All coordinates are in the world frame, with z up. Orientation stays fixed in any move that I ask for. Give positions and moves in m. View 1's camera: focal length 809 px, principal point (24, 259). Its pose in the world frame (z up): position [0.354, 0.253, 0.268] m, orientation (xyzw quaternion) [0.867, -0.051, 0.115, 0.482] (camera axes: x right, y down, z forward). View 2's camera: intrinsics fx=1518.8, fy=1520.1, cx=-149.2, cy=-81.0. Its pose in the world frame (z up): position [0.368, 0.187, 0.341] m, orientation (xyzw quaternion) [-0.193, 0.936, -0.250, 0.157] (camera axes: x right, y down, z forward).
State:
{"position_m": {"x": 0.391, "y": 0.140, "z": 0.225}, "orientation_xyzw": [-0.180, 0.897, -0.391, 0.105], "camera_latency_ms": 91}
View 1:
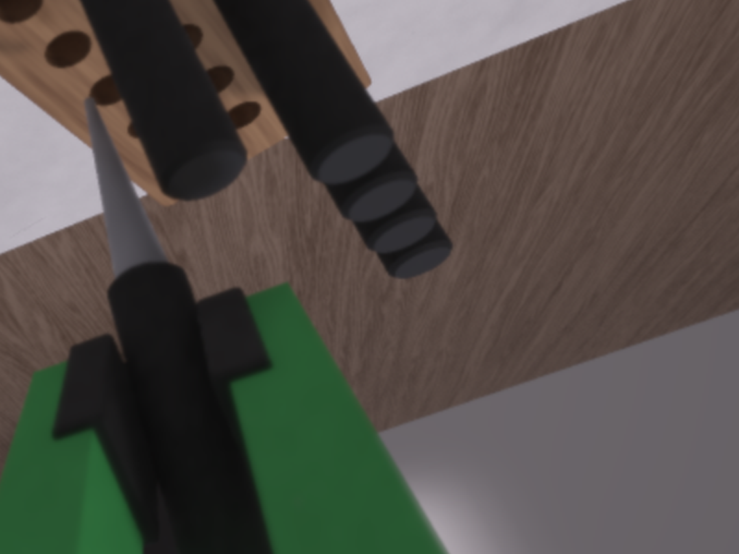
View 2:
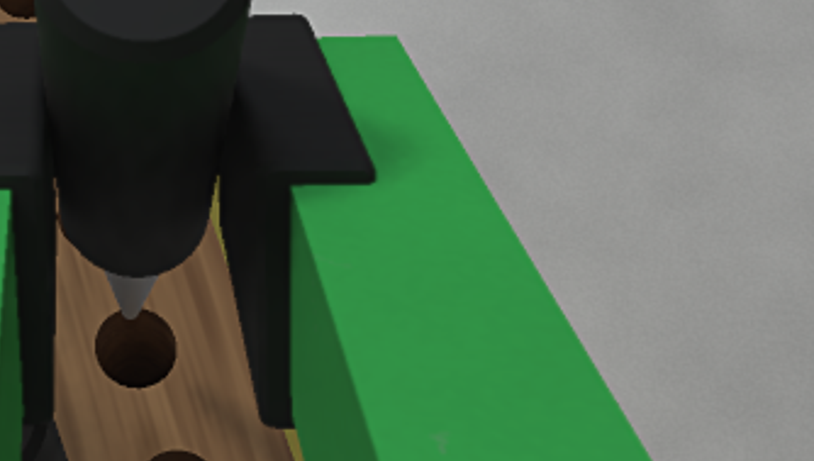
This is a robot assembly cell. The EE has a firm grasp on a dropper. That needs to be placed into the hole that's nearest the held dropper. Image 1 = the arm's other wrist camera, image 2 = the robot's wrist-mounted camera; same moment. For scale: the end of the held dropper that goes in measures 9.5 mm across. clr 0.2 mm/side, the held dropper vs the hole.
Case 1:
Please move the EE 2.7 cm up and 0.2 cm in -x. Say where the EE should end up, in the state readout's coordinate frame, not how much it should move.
{"x": 0.389, "y": 0.140, "z": 0.252}
